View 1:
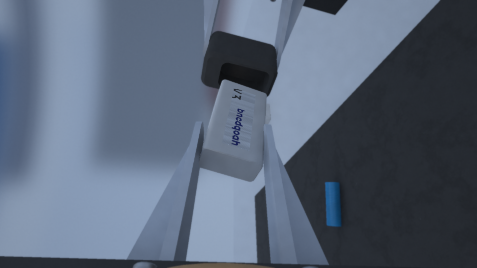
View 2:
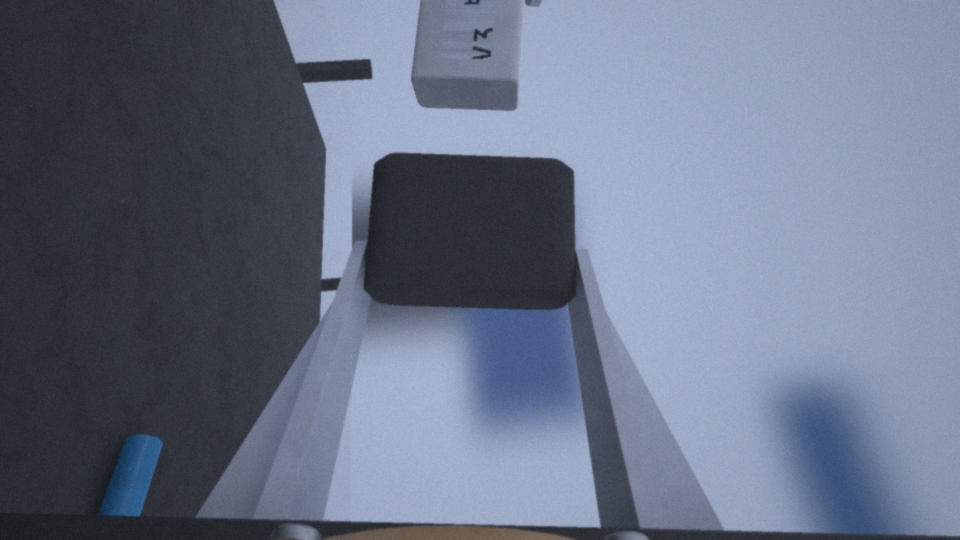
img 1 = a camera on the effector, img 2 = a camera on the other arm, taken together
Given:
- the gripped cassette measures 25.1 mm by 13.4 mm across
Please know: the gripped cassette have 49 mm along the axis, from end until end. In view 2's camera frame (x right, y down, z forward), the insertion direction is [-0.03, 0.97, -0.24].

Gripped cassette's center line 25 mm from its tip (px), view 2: (474, 6)
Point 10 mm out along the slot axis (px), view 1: (242, 89)
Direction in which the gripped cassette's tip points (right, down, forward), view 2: [-0.08, 0.97, -0.24]
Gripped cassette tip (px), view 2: (465, 94)

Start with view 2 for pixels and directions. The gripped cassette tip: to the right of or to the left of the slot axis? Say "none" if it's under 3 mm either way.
none
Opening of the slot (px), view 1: (243, 79)
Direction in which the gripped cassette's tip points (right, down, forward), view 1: [0.11, -0.69, 0.71]
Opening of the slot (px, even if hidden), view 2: (460, 174)

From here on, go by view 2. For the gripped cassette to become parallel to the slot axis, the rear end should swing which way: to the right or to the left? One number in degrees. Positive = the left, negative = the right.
3
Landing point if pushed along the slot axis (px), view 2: (463, 169)

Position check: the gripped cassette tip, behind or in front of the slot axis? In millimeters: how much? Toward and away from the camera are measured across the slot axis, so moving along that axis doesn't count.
In front, 2.5 mm
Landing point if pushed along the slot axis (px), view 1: (243, 76)

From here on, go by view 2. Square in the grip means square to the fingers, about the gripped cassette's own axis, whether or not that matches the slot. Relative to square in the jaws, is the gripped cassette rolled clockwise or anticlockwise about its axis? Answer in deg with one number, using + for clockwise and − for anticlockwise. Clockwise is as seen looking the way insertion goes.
16
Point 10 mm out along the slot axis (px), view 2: (462, 135)
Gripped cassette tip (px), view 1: (241, 95)
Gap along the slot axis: 19.4 mm

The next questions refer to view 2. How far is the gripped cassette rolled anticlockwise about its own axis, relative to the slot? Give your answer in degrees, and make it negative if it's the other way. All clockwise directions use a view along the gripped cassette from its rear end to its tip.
-5
